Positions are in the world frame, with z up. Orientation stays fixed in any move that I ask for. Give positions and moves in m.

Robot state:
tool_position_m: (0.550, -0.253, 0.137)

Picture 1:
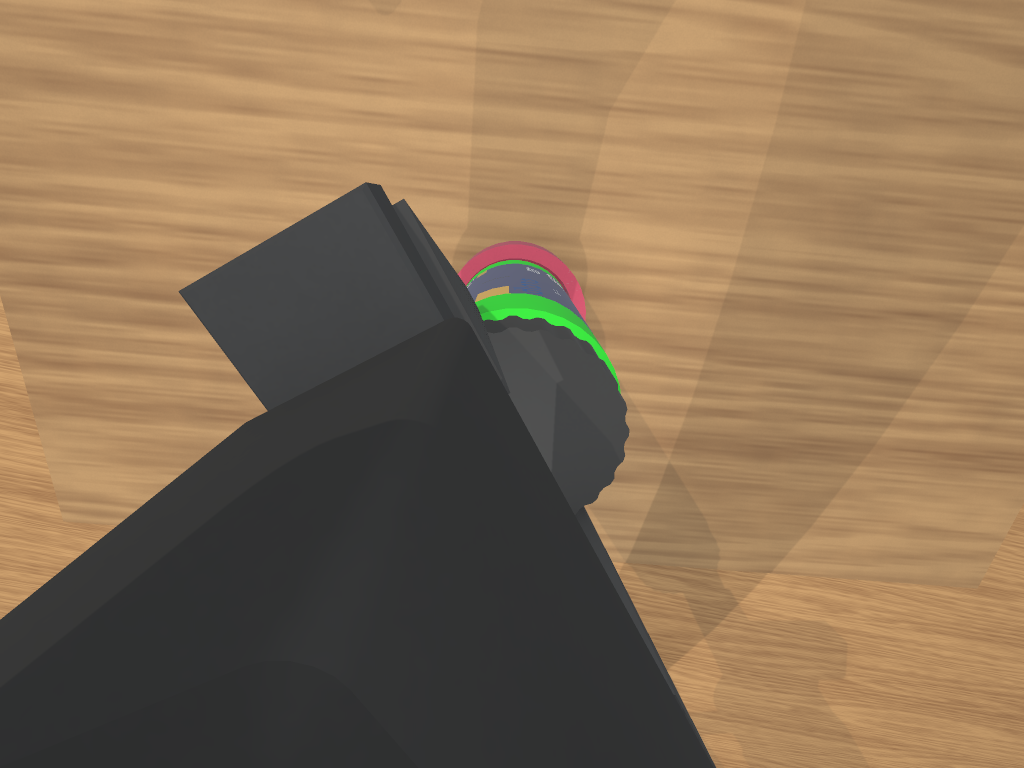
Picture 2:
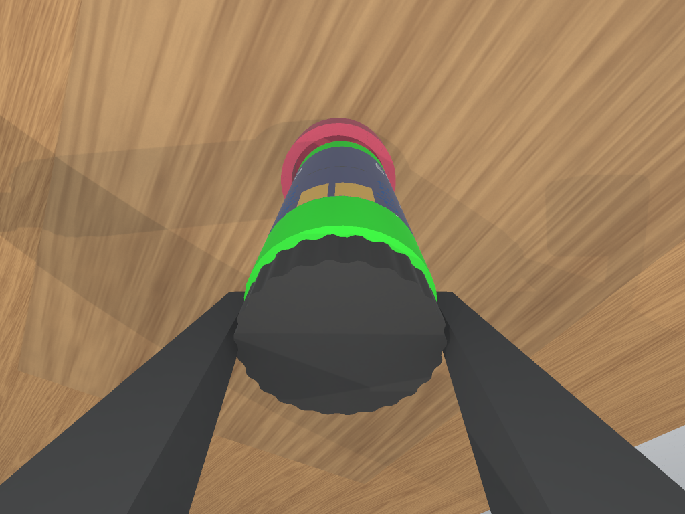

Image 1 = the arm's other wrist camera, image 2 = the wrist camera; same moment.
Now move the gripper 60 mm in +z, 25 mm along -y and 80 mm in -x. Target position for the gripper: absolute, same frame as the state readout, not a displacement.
(0.470, -0.278, 0.197)
